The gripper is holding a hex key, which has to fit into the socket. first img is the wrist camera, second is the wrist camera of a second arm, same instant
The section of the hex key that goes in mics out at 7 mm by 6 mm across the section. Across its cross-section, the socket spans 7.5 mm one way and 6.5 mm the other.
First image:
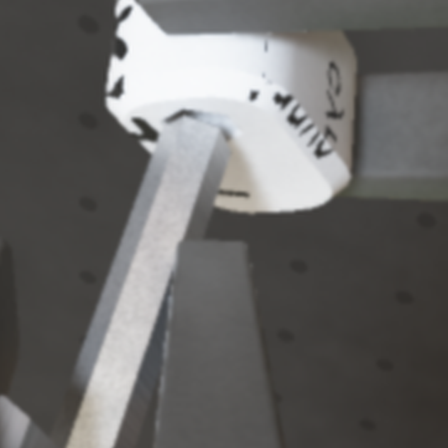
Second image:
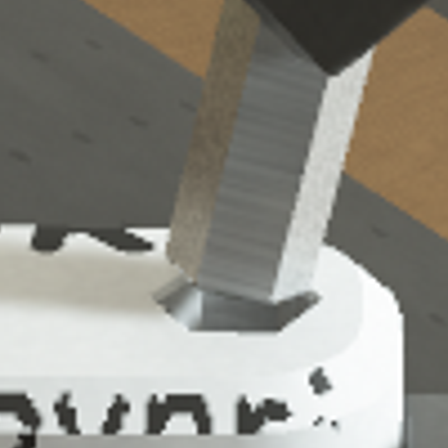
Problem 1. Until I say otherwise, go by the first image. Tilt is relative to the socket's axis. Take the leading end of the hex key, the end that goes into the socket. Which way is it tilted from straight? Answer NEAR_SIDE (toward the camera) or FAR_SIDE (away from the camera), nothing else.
FAR_SIDE

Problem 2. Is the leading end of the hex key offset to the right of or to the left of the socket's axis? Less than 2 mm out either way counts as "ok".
ok

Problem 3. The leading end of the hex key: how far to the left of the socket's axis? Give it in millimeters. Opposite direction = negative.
0.2

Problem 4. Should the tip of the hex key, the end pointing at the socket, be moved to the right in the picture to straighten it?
No

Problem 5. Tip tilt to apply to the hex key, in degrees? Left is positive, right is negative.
+11°

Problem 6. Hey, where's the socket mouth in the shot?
(200, 127)

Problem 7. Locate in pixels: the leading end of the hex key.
(198, 136)

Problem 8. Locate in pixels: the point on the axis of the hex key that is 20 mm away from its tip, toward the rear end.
(138, 310)

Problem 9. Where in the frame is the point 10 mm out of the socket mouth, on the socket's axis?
(192, 223)

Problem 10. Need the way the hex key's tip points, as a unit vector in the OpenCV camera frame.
[0.20, -0.86, 0.48]

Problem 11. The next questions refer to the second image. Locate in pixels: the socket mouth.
(236, 297)

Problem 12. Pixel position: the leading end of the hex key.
(235, 279)

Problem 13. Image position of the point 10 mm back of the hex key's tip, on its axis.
(285, 81)

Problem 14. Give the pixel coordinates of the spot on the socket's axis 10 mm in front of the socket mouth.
(230, 100)

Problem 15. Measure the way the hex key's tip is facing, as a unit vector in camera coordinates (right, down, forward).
[-0.30, 0.86, 0.41]

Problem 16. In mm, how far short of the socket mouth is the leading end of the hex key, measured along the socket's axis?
0.9 mm

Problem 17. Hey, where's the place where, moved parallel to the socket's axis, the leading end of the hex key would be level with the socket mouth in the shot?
(235, 295)

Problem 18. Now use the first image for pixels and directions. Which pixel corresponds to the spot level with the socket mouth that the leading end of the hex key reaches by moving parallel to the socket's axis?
(199, 127)
